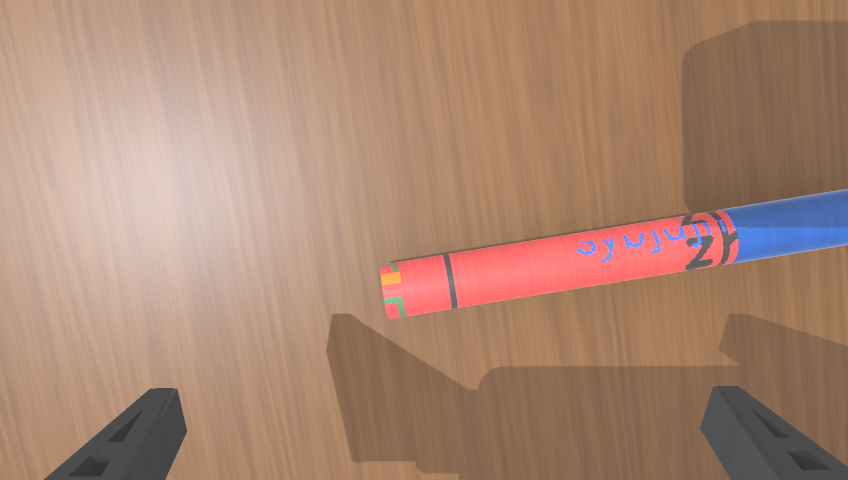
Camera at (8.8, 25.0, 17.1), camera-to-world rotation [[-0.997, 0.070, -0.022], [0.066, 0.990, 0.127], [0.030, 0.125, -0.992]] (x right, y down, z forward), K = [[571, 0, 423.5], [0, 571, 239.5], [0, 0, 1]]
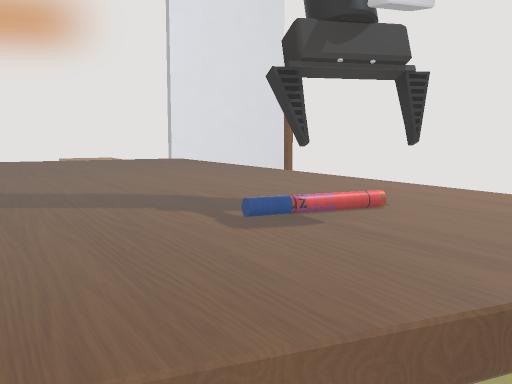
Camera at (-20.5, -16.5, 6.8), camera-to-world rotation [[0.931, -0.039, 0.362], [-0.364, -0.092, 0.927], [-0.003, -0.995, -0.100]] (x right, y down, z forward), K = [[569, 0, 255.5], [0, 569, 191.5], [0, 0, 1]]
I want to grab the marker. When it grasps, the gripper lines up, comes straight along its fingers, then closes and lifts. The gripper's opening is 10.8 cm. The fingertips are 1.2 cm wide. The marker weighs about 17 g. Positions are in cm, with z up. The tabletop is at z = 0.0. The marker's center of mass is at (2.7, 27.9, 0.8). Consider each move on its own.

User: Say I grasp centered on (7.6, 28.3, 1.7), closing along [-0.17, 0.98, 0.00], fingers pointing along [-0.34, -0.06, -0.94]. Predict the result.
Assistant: It slips out as the fingers close.

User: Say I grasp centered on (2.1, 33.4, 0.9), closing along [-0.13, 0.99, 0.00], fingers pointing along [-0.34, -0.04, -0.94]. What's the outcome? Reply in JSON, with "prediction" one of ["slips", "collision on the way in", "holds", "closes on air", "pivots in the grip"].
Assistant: {"prediction": "collision on the way in"}

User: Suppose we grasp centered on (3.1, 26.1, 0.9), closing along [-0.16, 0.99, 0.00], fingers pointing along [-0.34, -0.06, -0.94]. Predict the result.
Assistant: It's held firmly, and lifts cleanly.

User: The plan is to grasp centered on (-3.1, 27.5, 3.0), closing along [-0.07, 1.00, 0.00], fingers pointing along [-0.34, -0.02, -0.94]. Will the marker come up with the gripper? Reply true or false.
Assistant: false

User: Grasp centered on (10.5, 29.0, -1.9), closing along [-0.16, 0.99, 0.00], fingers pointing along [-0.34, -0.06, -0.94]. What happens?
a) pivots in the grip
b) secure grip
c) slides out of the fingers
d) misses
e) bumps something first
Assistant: e

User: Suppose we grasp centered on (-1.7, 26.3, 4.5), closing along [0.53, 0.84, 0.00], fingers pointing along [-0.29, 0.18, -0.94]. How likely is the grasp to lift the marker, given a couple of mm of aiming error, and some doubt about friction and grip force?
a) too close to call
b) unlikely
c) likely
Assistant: b

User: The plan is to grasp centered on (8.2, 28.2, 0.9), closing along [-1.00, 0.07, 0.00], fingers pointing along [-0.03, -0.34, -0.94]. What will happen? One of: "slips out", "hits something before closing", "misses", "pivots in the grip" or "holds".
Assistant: hits something before closing

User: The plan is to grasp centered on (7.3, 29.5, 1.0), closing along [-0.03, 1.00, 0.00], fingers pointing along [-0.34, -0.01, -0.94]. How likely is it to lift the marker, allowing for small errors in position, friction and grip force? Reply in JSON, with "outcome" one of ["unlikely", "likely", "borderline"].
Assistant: {"outcome": "borderline"}
